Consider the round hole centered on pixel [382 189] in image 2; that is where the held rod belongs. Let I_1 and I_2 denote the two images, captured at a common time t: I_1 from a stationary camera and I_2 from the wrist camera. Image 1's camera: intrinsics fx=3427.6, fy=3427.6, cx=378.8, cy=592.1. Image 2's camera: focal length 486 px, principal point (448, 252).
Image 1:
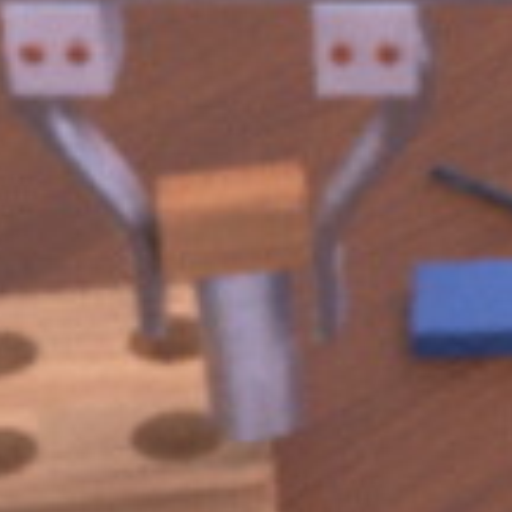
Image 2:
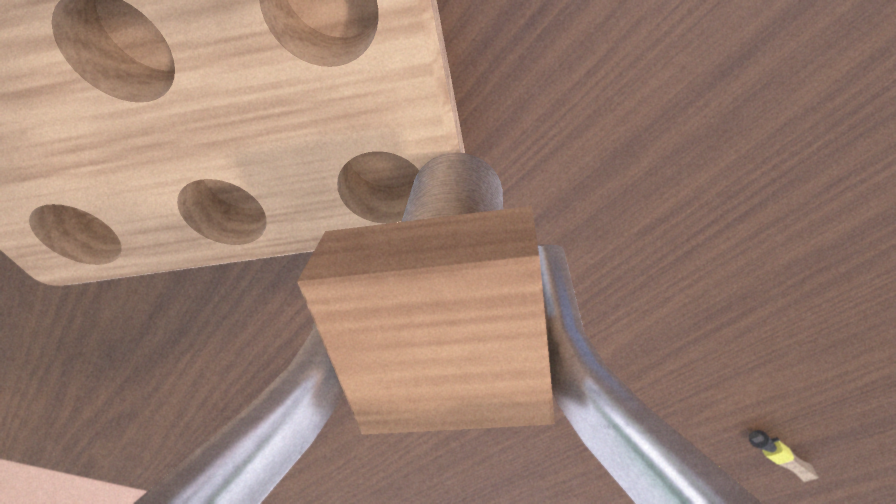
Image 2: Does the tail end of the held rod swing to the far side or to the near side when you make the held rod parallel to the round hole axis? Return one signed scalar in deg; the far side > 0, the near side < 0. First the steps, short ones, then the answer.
If it were straight, the held rod would be seen about 37° from end-on
It's seen about 26° from end-on
Its tail end leans 37 - 26 = 11° to the near side, so its tip points to the far side
Answer: 11

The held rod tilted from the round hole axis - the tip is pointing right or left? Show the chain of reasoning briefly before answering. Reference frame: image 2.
Tip at (457, 192)
30 mm back along its center line: (446, 281)
If it were straight, that would be at (460, 309)
The difference has a component of 17.5 px left
At about 6.51 px/mm, that's 17.5 / 6.51 = 2.7 mm
Its tail end leans asin(2.7 / 30) = 5° that way, so its tip points right
Answer: right

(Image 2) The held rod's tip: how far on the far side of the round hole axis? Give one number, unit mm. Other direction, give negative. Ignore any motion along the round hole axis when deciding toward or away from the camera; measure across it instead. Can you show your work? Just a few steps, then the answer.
Image 2: tip at (457, 192), round hole at (382, 189)
Image 1: tip at (259, 427), round hole at (178, 436)
Let g be the gap along the axis, d the offset away from image 2's camera, and s the offset to the right in image 2
s ≈ 15.3 mm
In image 2 it looks -2.0 mm out along the axis: 0.61 g + 0.79 d - 0.1 s = -2.0
In image 1 it looks 0.1 mm out along the axis: 0.84 g - 0.51 d - 0.16 s = 0.1
Solving: g = 1.8 mm, d = -2.0 mm
Answer: -2.0
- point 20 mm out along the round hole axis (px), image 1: (169, 345)
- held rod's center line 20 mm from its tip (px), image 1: (247, 327)
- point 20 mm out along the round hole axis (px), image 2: (371, 258)
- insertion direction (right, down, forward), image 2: [0.00, -0.70, 0.72]
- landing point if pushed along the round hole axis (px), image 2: (457, 187)
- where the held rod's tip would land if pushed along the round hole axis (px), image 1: (260, 435)

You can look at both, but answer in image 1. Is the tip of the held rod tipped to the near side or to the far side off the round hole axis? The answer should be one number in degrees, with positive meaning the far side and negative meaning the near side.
-12

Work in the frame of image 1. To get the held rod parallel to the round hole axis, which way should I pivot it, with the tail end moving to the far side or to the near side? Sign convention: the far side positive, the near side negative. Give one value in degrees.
-12
